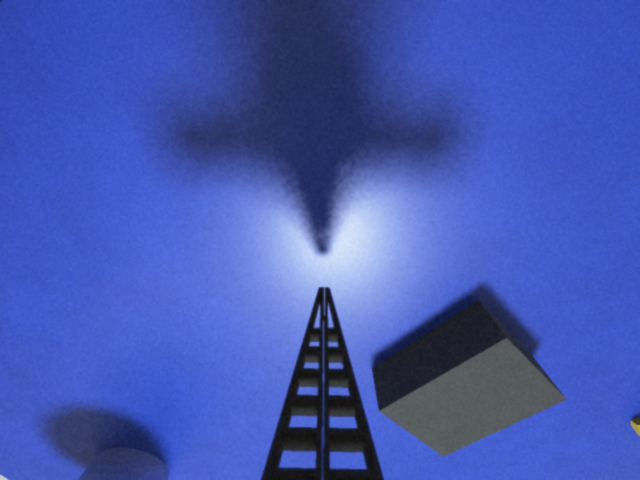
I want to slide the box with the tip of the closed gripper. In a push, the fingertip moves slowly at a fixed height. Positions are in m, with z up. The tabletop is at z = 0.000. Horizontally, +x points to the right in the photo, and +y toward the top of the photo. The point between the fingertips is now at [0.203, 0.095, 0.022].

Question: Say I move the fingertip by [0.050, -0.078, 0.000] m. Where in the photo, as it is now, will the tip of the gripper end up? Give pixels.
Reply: [407, 399]

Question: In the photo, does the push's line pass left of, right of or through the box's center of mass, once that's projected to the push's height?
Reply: Left of it

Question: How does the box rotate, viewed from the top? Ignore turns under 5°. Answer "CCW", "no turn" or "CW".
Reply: CCW

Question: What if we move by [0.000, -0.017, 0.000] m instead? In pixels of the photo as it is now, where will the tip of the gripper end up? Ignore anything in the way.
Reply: [324, 318]

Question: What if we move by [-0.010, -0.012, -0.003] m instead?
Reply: [304, 306]

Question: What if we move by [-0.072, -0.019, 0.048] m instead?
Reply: [127, 410]
